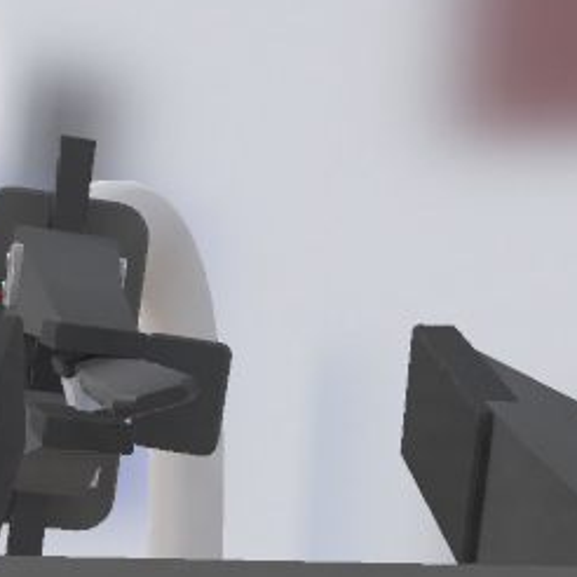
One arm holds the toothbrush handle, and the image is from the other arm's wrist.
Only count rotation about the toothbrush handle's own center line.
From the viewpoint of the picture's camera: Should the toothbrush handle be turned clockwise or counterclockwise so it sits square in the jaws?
Clockwise

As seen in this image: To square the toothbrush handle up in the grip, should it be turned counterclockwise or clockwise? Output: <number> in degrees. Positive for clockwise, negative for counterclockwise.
23

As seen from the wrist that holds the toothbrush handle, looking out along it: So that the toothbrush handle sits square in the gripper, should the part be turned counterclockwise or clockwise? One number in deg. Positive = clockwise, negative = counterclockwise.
-23

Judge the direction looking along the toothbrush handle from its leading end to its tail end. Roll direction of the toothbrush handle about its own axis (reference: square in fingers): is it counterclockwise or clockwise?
Counterclockwise
